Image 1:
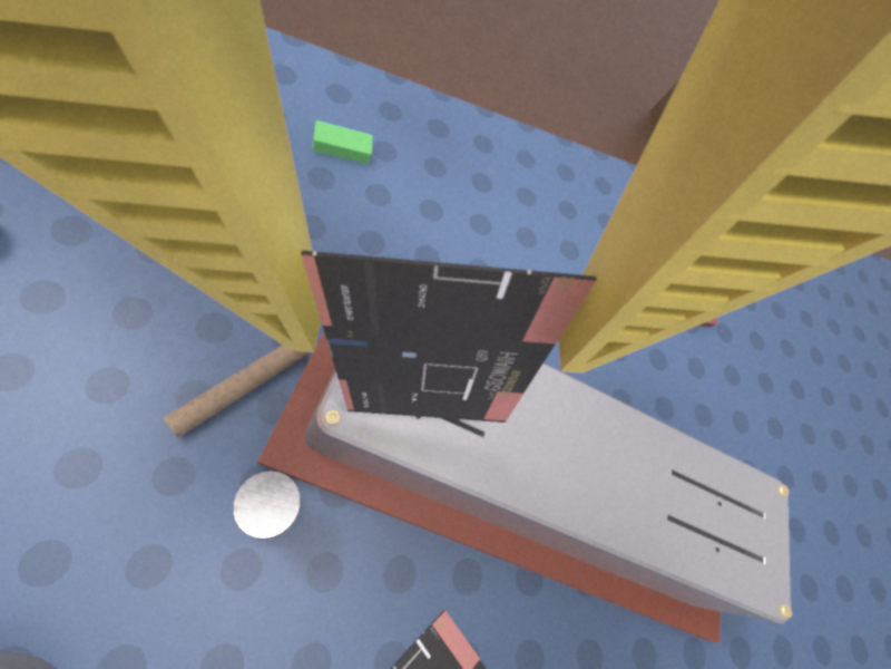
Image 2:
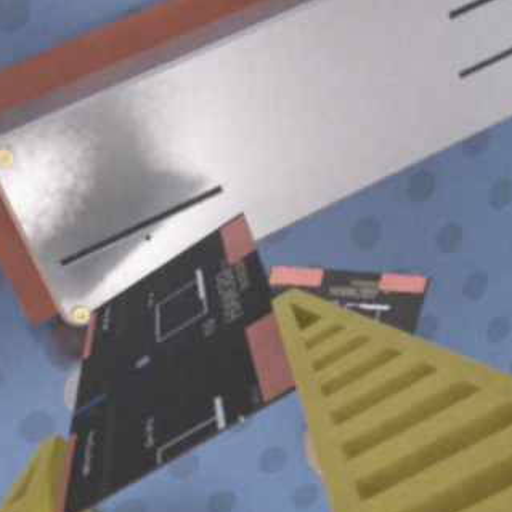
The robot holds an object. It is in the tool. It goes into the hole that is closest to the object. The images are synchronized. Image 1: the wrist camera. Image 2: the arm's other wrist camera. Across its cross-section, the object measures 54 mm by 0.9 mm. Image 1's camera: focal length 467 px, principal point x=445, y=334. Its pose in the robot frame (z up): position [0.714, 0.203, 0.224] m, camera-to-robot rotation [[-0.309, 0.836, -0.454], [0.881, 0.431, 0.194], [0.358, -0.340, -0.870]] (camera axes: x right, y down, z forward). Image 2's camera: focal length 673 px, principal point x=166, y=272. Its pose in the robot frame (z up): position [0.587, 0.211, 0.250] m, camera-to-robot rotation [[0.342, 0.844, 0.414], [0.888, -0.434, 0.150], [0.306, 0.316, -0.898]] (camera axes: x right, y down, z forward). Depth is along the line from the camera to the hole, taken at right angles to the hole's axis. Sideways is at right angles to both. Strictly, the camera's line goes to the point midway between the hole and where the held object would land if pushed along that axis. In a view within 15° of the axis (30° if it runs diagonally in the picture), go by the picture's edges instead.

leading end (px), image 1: x=427, y=416
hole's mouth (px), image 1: x=421, y=406
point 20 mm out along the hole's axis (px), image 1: x=440, y=394
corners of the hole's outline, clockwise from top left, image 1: x=356, y=373, x=485, y=431, x=483, y=437, x=354, y=378
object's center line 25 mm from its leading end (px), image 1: x=431, y=389
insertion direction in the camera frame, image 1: [-0.36, 0.34, 0.87]
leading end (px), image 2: x=165, y=263
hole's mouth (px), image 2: x=143, y=225
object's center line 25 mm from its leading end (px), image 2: x=167, y=302
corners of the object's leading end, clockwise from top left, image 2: x=95, y=308, x=238, y=213, x=240, y=216, x=96, y=310
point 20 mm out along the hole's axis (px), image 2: x=162, y=243
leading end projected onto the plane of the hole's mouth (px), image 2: x=150, y=248
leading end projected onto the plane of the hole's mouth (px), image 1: x=413, y=424
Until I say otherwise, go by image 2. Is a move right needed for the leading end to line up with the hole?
no
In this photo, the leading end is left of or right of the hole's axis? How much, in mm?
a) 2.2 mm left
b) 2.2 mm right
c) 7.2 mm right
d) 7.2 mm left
b
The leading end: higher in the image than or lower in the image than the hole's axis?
lower
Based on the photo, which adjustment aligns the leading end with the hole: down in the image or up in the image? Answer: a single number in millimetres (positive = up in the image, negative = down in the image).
7.4
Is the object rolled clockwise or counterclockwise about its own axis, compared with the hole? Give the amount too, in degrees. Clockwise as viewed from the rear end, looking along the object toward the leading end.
15 deg counterclockwise
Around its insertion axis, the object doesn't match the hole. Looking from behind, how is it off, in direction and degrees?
Counter-clockwise by 15°
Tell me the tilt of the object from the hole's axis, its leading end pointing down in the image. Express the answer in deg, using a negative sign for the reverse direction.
-5
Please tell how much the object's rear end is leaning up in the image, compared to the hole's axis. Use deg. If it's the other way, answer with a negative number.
-5
